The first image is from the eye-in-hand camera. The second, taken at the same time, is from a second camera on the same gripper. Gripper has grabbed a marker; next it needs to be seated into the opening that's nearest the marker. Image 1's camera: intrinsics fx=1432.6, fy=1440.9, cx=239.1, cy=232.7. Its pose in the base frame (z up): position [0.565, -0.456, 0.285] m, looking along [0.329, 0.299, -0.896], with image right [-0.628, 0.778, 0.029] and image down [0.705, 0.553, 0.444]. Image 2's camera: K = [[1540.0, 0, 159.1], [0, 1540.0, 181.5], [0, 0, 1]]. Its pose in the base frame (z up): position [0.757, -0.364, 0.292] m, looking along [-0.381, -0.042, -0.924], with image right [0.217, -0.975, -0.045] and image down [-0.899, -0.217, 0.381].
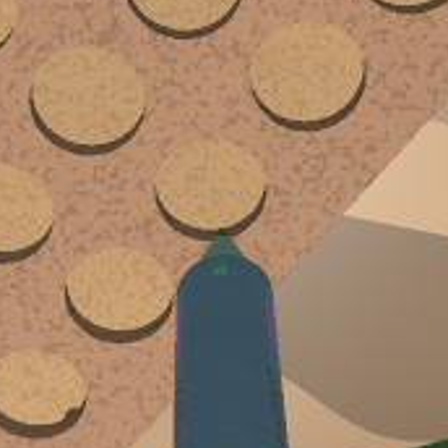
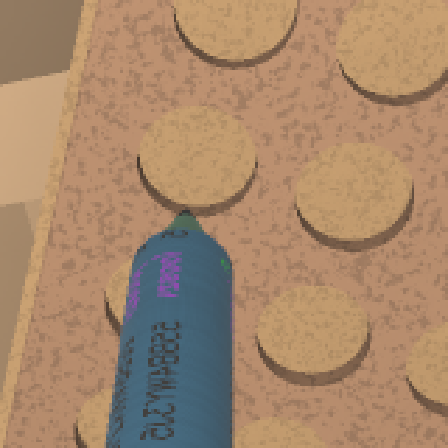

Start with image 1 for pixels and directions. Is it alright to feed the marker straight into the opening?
Yes. It's lined up and straight, so guide it straight in.
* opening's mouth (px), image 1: [210, 190]
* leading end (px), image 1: [222, 232]
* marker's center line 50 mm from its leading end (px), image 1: [228, 379]
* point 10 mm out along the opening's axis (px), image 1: [211, 212]
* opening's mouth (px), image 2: [197, 162]
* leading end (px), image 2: [186, 213]
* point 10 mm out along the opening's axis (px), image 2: [195, 183]
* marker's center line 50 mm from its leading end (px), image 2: [176, 354]
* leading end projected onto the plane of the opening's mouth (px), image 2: [189, 170]
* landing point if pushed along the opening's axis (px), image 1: [220, 187]
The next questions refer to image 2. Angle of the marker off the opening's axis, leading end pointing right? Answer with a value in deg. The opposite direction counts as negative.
0
